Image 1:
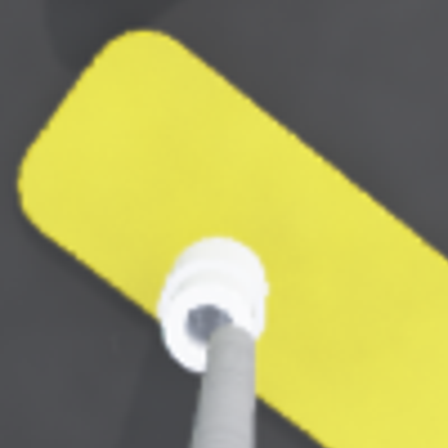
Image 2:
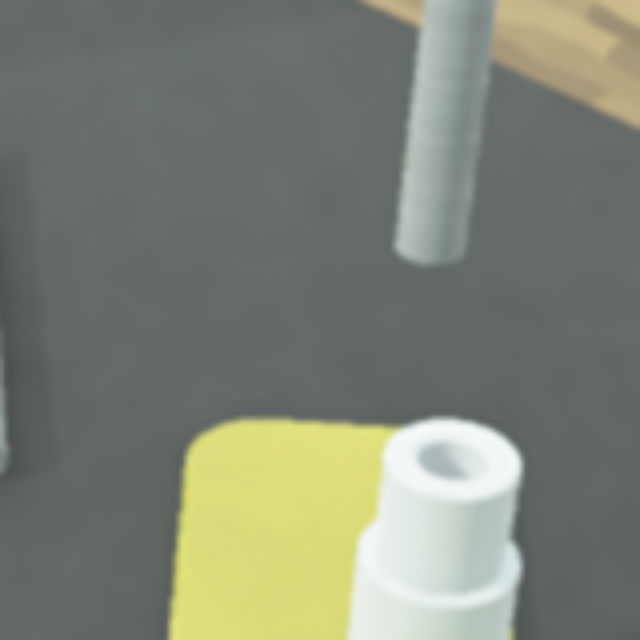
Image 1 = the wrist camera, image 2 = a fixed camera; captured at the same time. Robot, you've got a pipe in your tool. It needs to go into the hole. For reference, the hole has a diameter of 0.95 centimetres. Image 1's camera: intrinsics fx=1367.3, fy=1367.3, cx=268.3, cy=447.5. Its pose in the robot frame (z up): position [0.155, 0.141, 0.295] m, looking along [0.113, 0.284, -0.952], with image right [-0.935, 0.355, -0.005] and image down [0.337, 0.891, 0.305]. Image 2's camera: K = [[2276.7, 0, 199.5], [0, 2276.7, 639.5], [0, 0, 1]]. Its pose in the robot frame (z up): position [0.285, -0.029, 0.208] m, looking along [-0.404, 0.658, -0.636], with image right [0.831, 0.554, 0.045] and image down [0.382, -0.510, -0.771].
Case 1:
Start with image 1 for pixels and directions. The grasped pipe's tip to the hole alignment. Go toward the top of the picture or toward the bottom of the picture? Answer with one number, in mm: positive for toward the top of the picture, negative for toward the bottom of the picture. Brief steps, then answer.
Tip at [231, 347], hole at [208, 329]
Gap along the axis ≈ 28.5 mm
Pushed straight in, it lands at [236, 311]
Its miss has a component of 18.1 px toward the top of the picture
Scale that way ≈ 5.26 px/mm
Offset = 18.1 / 5.26 = 3.4 mm
Final answer: -3.4
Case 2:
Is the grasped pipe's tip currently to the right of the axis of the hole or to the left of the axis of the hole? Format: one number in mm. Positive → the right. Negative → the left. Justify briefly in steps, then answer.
Tip at [231, 347], hole at [208, 329]
Gap along the axis ≈ 28.5 mm
Pushed straight in, it lands at [236, 311]
Its miss has a component of 28.5 px to the right
Scale that way ≈ 5.36 px/mm
Offset = 28.5 / 5.36 = 5.3 mm
Final answer: 5.3
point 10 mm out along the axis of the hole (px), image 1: [205, 341]
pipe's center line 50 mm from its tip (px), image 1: [222, 439]
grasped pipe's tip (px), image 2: [430, 247]
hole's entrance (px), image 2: [453, 457]
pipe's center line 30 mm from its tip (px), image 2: [460, 7]
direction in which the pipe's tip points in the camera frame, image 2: [-0.05, 0.78, 0.63]
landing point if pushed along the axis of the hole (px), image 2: [405, 445]
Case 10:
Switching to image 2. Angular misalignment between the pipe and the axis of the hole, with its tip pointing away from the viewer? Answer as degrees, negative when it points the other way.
-1
